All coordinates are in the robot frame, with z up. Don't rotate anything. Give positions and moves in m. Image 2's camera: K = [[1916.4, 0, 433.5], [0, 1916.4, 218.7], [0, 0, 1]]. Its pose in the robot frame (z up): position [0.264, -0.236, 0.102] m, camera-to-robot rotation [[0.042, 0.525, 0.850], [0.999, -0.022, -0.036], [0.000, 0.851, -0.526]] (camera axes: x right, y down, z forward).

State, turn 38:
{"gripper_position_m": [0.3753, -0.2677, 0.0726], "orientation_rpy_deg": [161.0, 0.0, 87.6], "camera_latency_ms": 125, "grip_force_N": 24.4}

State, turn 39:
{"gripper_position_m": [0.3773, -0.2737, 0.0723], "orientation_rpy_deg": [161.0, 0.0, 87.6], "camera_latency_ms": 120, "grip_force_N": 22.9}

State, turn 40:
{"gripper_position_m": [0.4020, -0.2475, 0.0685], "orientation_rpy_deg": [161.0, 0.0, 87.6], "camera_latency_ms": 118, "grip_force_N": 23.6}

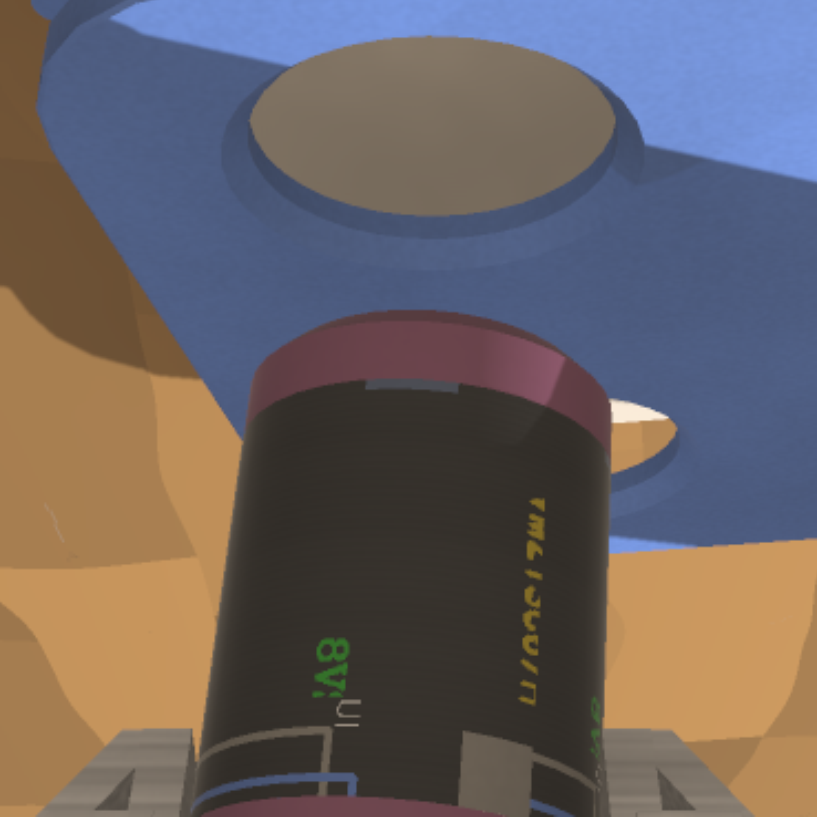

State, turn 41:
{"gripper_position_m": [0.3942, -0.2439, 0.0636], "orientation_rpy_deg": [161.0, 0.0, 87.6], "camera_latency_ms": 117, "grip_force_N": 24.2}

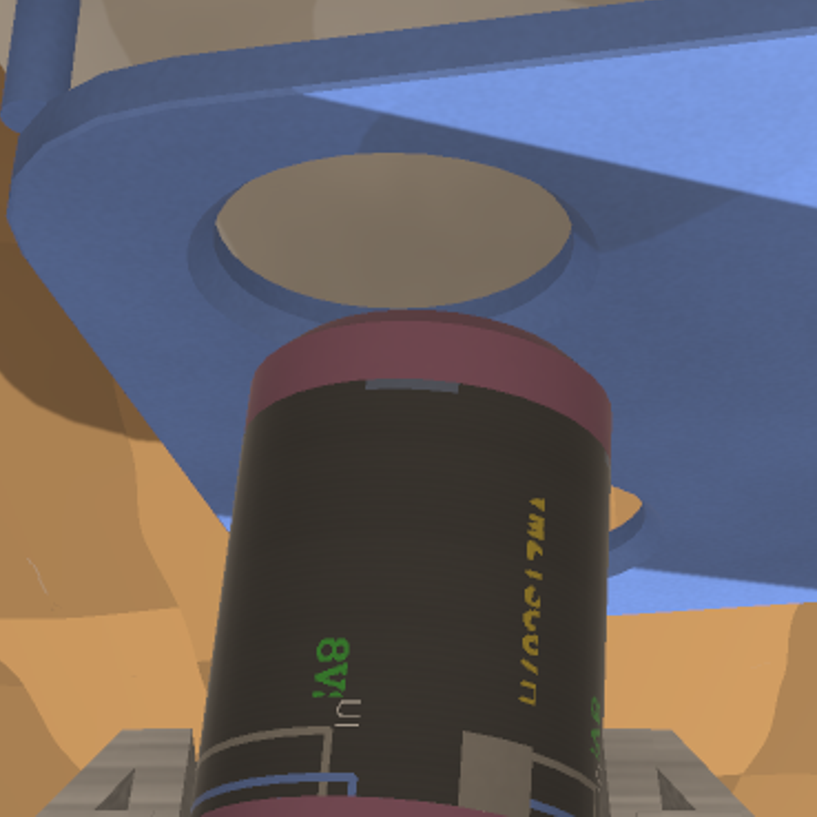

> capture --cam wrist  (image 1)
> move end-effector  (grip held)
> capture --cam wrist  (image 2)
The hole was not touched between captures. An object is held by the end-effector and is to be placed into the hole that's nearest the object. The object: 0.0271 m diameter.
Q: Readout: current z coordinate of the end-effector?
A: 0.0636 m
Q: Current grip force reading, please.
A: 24.2 N
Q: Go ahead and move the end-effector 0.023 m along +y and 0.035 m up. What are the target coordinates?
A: [0.3942, -0.2209, 0.0986]
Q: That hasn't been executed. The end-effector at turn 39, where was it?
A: [0.3773, -0.2737, 0.0723]
